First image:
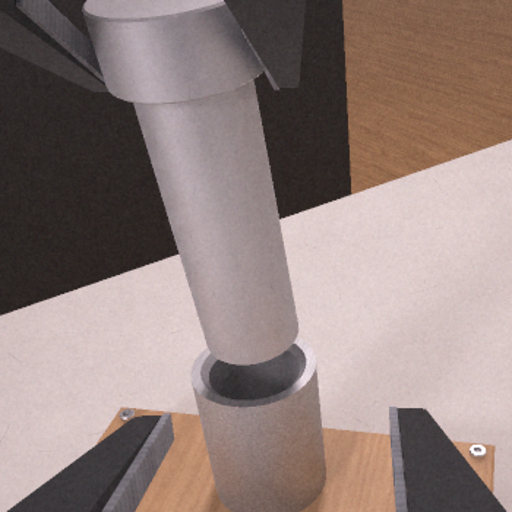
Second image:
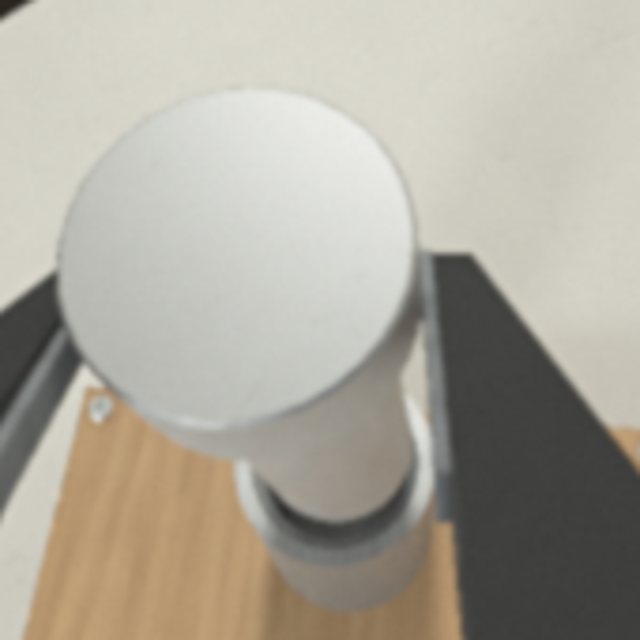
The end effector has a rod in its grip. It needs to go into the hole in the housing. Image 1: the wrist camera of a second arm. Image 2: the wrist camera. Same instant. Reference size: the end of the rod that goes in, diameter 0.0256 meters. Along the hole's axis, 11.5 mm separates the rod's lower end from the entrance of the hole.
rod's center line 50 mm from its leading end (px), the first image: [212, 166]
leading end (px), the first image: [252, 333]
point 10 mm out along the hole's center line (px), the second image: [330, 443]
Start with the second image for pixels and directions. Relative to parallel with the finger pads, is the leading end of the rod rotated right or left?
right
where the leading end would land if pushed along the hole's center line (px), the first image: [257, 365]
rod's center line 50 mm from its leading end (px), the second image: [293, 356]
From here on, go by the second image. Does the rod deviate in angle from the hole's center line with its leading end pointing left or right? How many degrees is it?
right, 3.4°
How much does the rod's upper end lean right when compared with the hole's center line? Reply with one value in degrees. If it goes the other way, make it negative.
-3.4
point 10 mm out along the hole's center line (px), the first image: [249, 337]
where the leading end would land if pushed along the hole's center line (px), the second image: [341, 460]
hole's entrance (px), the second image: [334, 460]
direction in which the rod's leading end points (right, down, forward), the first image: [0.10, 0.75, 0.66]
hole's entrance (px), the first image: [253, 365]
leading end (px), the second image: [336, 440]
